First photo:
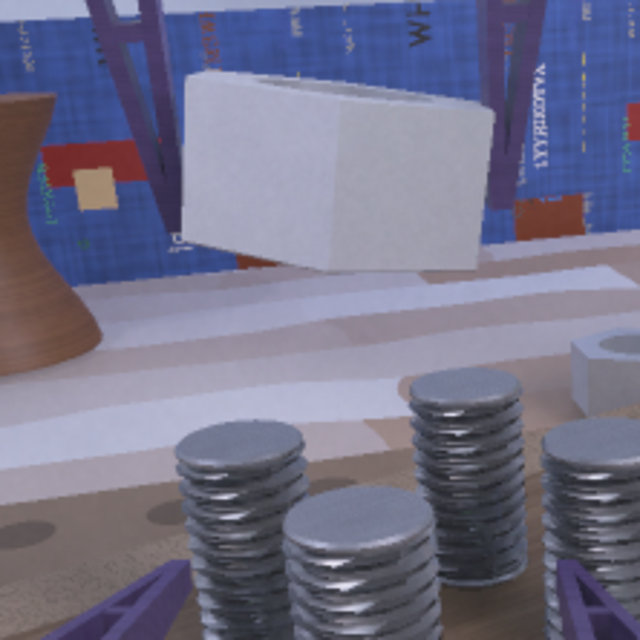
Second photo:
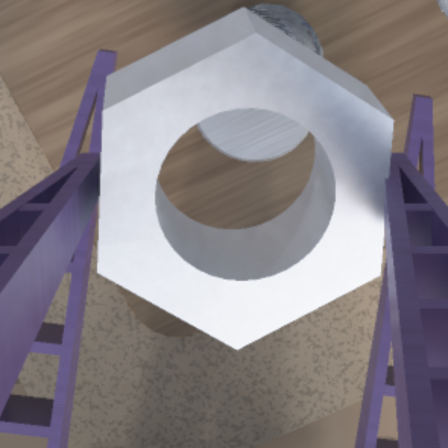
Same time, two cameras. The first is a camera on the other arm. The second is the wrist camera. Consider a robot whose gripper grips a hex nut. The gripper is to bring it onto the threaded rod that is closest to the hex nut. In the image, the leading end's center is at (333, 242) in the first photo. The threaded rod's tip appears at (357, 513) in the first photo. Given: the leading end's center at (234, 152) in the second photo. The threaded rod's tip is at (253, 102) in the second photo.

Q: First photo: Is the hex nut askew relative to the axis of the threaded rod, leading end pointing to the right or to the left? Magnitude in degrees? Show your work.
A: Leading end at (333, 242)
20 mm back along its center line: (344, 93)
If it were straight, that would be at (319, 92)
The difference has a component of 24.7 px to the right
At about 7.52 px/mm, that's 24.7 / 7.52 = 3.3 mm
Its rear end leans asin(3.3 / 20) = 9° that way, so its leading end points to the left
So: left, 9°
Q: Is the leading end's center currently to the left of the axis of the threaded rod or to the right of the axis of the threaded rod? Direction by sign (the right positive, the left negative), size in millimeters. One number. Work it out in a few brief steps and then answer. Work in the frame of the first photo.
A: Leading end at (333, 242), threaded rod at (357, 513)
Gap along the axis ≈ 40.7 mm
Pushed straight on, it lands at (358, 507)
Its miss has a component of 1.4 px to the right
Scale that way ≈ 6.57 px/mm
Offset = 1.4 / 6.57 = 0.2 mm
So: 0.2
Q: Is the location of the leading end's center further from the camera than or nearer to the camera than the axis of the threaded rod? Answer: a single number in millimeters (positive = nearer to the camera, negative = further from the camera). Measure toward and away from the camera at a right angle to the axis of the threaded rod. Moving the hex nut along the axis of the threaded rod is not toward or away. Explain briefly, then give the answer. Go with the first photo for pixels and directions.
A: The first photo: leading end at (333, 242), threaded rod at (357, 513)
The second photo: leading end at (234, 152), threaded rod at (253, 102)
Let g be the gap along the axis, d the offset away from the first photo's camera, and s the offset to the right in the first photo
s ≈ 0.2 mm
In the first photo it looks 38.2 mm out along the axis: 0.92 g + 0.4 d = 38.2
In the second photo it looks 8.0 mm out along the axis: 0.25 g - 0.93 d - 0.27 s = 8.0
Solving: g = 40.5 mm, d = 2.2 mm
So: -2.2
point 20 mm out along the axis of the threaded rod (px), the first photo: (345, 387)
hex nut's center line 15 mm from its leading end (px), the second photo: (243, 183)
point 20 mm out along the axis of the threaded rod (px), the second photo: (244, 130)
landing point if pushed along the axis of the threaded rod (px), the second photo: (255, 91)
